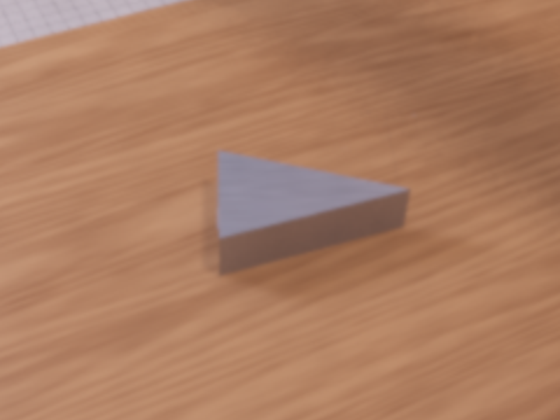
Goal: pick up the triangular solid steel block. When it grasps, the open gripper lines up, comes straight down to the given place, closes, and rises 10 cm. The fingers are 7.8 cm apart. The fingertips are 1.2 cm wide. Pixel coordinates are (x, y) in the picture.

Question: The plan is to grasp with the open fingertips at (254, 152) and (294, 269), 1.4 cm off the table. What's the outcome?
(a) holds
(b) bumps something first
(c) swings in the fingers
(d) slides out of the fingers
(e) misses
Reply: a
